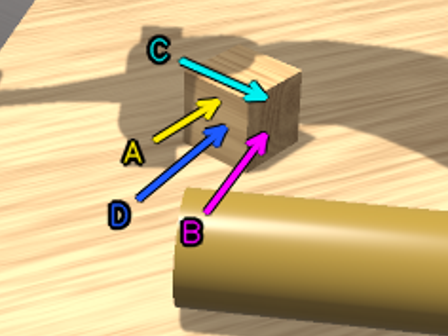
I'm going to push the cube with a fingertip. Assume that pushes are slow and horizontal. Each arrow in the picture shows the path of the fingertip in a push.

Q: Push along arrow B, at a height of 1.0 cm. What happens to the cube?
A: It slides, and turns counterclockwise by about 20° (seen from above).
